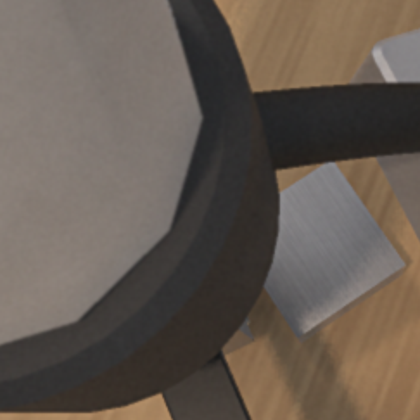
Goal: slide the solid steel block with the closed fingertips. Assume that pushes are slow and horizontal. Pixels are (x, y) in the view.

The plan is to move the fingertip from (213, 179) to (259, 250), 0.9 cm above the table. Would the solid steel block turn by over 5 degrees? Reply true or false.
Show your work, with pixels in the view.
In the view, it goes mostly down.
The center of mass is at (316, 252).
The push's line passes left of the center of mass.
Pushing down, left of the center of mass, turns it counterclockwise.
Answer: true
